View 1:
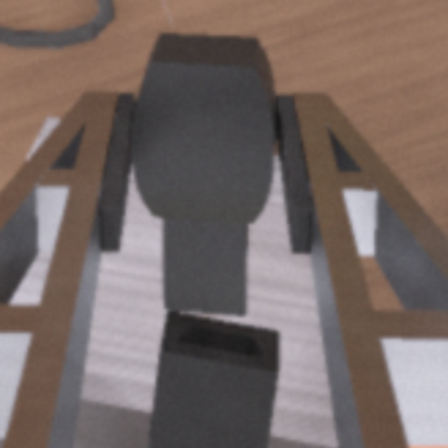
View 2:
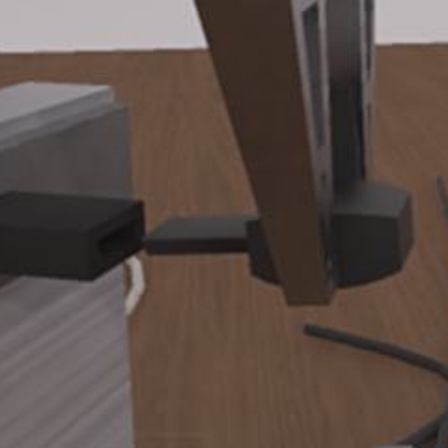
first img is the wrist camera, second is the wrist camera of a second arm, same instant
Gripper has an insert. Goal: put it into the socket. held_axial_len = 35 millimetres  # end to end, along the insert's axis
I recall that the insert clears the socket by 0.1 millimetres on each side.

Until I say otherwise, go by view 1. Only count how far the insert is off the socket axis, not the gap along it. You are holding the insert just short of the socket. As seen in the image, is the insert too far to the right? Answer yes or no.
No
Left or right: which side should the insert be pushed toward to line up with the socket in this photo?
right
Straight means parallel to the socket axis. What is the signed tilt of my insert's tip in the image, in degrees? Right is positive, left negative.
6°
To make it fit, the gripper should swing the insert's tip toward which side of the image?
Left
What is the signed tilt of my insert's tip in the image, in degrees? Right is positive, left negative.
6°
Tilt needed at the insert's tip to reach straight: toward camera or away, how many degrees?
Toward, 4°
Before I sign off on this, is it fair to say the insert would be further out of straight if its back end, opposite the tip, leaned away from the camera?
No
